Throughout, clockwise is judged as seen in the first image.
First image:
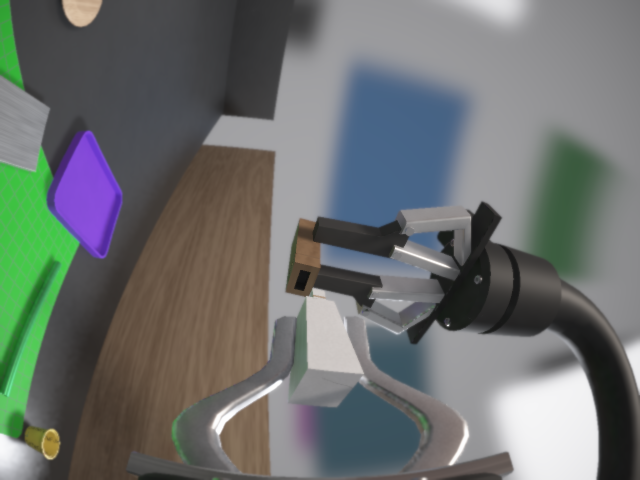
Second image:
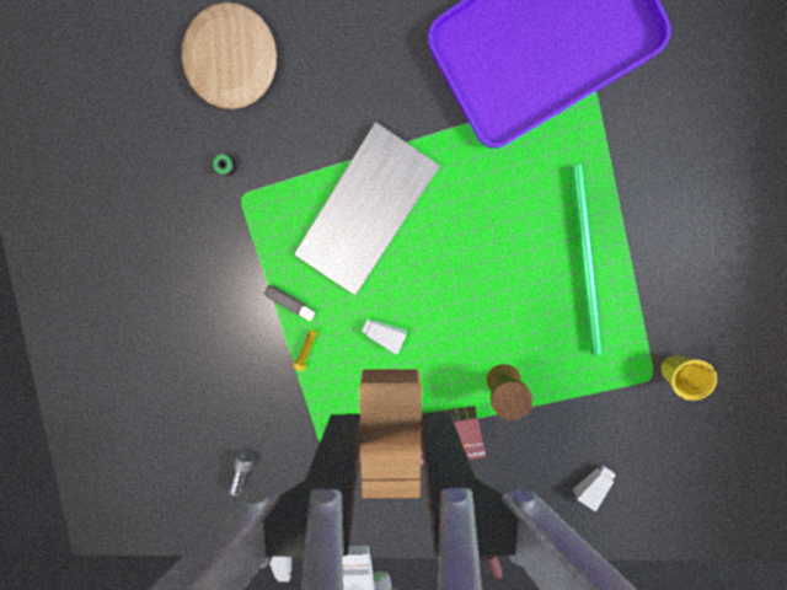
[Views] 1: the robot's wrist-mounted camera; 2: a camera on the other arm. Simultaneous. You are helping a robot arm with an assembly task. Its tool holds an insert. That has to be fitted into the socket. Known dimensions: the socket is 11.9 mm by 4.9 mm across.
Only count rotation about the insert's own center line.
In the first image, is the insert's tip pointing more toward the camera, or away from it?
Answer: away
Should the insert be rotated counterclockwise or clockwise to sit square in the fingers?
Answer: counterclockwise
